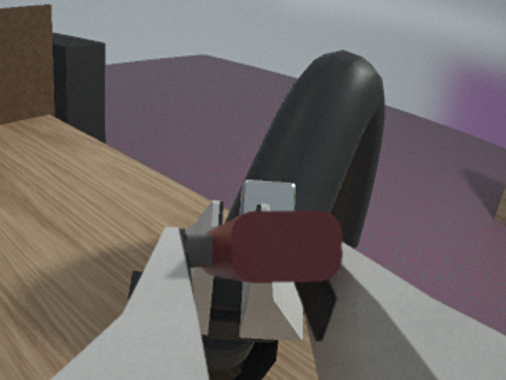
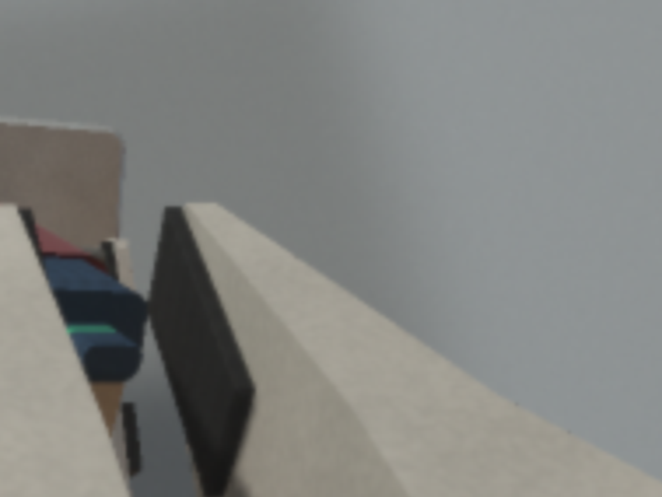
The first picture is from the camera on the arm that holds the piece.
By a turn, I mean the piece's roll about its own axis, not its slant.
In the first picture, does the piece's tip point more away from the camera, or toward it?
Away
